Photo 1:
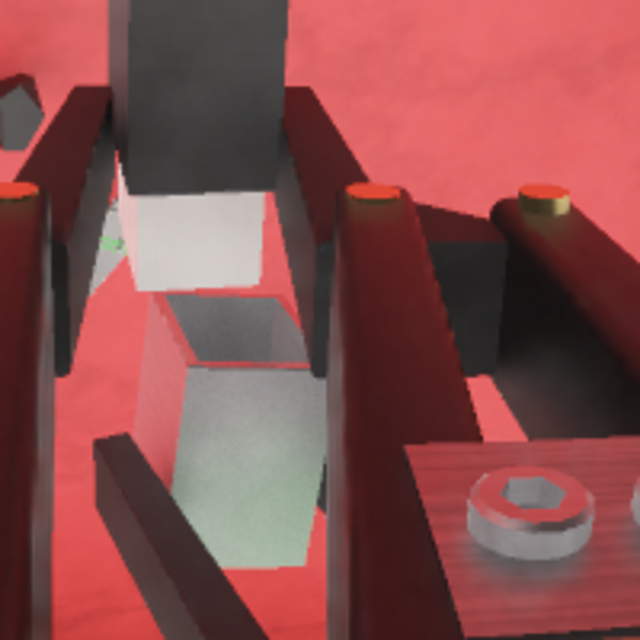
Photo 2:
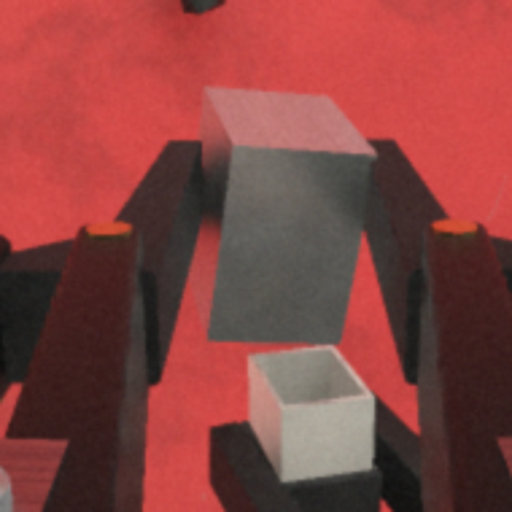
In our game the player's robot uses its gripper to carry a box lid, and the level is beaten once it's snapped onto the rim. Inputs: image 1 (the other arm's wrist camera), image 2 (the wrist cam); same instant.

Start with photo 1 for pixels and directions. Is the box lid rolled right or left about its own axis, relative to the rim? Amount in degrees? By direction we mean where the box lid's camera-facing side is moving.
right, 2°
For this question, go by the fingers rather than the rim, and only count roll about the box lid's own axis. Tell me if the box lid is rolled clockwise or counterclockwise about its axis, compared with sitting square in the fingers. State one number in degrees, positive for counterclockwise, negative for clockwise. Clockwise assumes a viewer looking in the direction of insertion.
12
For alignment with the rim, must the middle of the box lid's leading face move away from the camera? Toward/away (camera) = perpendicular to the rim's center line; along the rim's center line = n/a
no
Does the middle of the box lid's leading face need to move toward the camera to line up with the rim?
yes
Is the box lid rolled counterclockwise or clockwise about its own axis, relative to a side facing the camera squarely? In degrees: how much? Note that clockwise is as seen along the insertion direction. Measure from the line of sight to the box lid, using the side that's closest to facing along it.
clockwise, 17°
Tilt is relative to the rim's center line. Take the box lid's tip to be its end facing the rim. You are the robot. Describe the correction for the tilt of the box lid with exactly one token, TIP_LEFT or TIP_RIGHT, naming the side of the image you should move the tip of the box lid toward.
TIP_LEFT
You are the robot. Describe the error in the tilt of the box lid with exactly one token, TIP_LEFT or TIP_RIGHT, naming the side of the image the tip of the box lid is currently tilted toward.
TIP_RIGHT
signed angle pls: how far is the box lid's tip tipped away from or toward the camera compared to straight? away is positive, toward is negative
+10°
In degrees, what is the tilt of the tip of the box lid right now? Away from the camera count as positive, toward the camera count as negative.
+10°
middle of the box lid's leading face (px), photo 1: [240, 327]
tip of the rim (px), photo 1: [185, 247]
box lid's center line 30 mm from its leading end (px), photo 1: [213, 511]
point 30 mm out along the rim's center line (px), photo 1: [180, 431]
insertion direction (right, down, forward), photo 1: [0.02, -0.91, -0.40]
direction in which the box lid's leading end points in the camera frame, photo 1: [0.12, -0.96, -0.25]
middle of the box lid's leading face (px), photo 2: [257, 301]
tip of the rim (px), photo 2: [308, 375]
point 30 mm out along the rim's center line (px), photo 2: [309, 201]
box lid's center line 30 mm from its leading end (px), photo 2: [284, 125]
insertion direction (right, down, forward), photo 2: [0.01, 0.97, 0.26]
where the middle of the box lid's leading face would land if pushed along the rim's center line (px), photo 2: [258, 377]
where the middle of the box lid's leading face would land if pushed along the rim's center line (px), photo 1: [245, 240]
